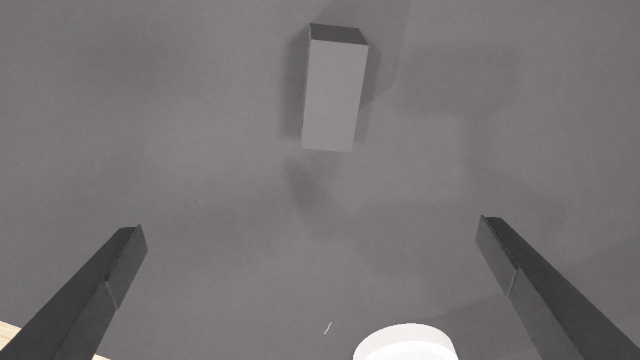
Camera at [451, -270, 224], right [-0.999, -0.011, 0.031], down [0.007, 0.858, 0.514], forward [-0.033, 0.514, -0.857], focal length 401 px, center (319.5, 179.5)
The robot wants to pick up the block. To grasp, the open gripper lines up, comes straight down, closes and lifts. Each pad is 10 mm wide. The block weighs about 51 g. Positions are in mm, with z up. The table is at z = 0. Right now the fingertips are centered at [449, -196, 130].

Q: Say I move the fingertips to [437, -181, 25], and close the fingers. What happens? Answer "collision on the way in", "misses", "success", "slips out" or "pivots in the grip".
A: success

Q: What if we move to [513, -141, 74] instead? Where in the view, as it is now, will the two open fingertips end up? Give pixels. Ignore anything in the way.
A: [74, 253] and [281, 247]

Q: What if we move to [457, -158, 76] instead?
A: [184, 227] and [401, 221]

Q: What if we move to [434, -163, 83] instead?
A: [232, 228] and [456, 222]

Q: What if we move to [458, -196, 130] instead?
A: [114, 235] and [449, 226]

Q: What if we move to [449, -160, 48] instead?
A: [213, 190] and [405, 185]

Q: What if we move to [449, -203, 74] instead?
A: [187, 135] and [431, 130]

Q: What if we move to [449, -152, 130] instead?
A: [171, 335] and [451, 325]
